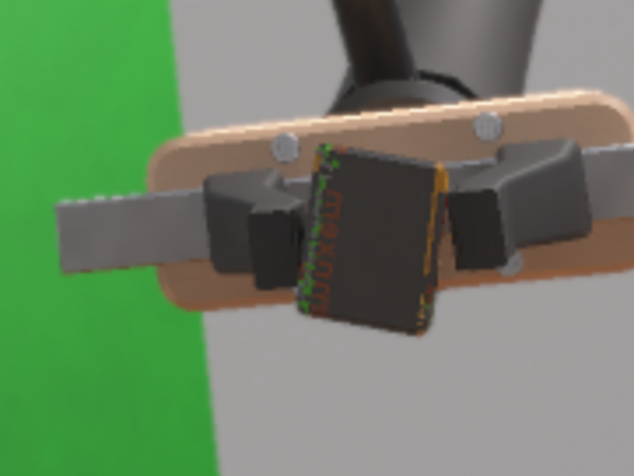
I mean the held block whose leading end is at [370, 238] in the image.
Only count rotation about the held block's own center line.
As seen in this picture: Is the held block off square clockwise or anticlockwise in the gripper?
Clockwise
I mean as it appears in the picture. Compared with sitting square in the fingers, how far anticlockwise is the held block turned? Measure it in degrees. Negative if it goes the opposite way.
-15
